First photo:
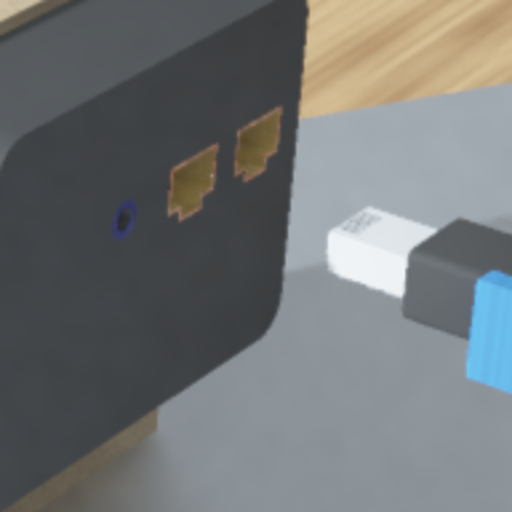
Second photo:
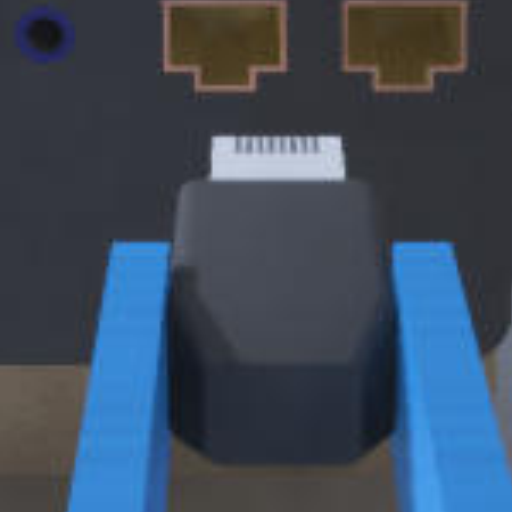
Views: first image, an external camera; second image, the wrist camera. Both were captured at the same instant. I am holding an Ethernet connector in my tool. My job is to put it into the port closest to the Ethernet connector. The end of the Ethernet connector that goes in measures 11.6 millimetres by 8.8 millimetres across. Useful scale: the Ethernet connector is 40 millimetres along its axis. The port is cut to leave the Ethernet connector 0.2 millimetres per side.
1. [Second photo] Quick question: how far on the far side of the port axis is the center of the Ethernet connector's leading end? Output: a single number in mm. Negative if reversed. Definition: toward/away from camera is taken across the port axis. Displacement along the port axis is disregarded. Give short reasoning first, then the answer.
The second photo: leading end at (276, 169), port at (224, 35)
The first photo: leading end at (346, 238), port at (192, 179)
Let g be the gap along the axis, d the offset away from the second photo's camera, and s the offset to the right in the second photo
s ≈ 5.1 mm
In the second photo it looks 12.0 mm out along the axis: 0.34 g + 0.94 d - 0.04 s = 12.0
In the first photo it looks 25.5 mm out along the axis: 0.88 g + 0.23 d + 0.41 s = 25.5
Solving: g = 25.6 mm, d = 3.7 mm
=> 3.7

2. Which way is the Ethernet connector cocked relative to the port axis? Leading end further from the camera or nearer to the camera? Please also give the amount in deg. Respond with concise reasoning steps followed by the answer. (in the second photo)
Leading end at (276, 169)
30 mm back along its center line: (281, 336)
If it were straight, that would be at (283, 340)
The difference has a component of 3.7 px nearer to the camera
At about 12.21 px/mm, that's 3.7 / 12.21 = 0.3 mm
Its back end leans asin(0.3 / 30) = 1° that way, so its leading end points further from the camera
=> Further, 1 degree

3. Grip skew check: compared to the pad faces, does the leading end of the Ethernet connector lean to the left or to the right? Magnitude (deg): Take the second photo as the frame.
0 degrees

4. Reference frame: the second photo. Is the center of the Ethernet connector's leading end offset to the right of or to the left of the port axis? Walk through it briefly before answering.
Leading end at (276, 169), port at (224, 35)
Gap along the axis ≈ 25.6 mm
Pushed straight in, it lands at (272, 67)
Its miss has a component of 47.4 px to the right
Scale that way ≈ 9.36 px/mm
Offset = 47.4 / 9.36 = 5.1 mm
=> Right
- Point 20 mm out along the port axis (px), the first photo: (300, 216)
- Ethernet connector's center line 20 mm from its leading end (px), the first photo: (458, 276)
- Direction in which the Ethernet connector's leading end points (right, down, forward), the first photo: [-0.80, -0.30, 0.52]
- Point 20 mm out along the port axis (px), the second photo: (222, 108)
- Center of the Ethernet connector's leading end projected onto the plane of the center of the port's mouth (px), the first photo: (208, 190)
